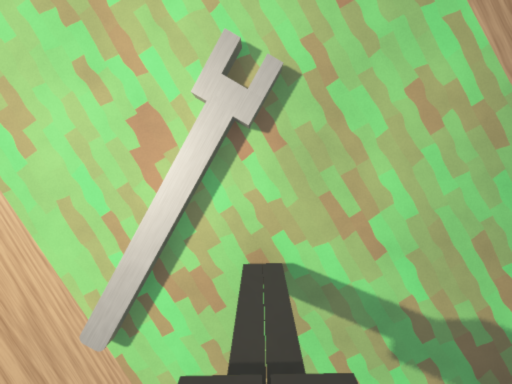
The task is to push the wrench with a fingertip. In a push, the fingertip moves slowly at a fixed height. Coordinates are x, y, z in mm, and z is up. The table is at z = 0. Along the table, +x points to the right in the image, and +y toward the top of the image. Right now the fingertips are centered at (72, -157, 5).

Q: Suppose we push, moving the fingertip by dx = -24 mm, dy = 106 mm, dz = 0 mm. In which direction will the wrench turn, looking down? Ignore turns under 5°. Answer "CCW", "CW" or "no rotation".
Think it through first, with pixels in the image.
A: The push goes from (262, 271) to (219, 80).
In the image, it goes mostly up.
The center of mass is at (178, 190).
The push's line passes right of the center of mass.
Pushing up, right of the center of mass, turns it counterclockwise.
Answer: CCW
